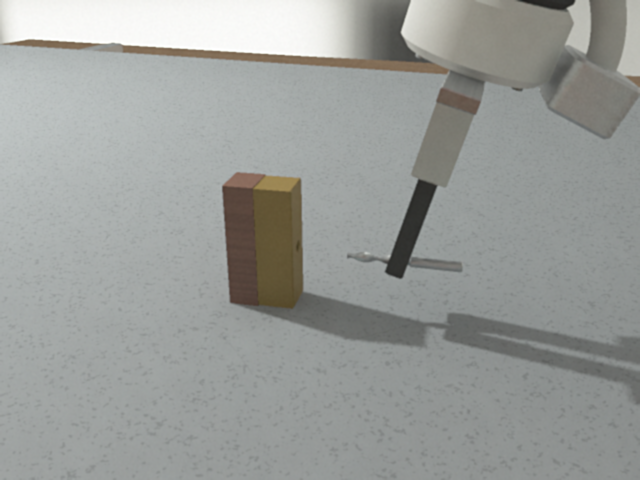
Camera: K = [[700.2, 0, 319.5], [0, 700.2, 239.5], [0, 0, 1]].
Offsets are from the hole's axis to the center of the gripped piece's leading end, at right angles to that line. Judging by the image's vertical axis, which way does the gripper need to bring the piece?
Up
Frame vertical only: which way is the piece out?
Toward the bottom
